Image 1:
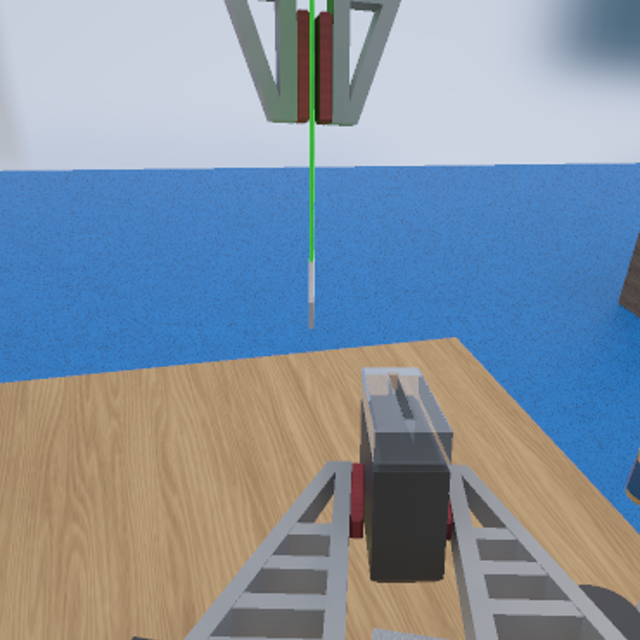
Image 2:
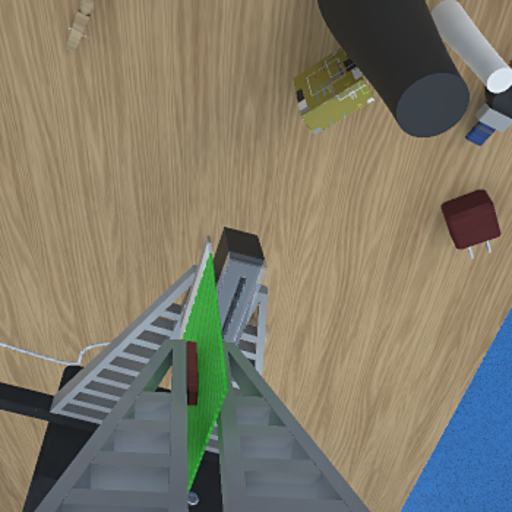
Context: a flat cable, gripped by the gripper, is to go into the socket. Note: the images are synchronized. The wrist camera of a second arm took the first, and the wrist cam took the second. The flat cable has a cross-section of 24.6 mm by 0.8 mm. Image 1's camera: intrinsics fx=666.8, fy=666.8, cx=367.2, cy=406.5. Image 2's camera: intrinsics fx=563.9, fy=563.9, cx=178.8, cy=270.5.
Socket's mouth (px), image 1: (400, 393)
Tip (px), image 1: (312, 315)
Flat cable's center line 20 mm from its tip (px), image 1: (312, 192)
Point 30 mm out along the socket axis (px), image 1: (408, 193)
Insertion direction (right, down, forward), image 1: [-0.02, 0.95, 0.30]
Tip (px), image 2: (194, 279)
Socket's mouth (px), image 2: (229, 317)
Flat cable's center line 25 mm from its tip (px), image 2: (197, 334)
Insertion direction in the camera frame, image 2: [0.00, -0.45, 0.89]
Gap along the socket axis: 0.99 cm
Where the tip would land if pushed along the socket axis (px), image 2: (194, 262)
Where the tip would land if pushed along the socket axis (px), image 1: (312, 371)

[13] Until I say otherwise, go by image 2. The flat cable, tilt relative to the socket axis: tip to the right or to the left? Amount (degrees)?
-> 0°

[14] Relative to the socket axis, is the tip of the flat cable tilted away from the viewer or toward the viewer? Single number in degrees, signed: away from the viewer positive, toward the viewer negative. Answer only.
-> 0

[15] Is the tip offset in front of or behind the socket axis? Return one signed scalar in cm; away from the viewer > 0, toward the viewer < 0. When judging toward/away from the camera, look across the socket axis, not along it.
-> -1.79

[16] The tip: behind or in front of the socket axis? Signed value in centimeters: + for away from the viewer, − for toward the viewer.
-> -1.79

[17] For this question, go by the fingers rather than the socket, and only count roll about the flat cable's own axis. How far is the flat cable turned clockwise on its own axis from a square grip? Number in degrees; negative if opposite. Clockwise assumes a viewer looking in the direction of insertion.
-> 12
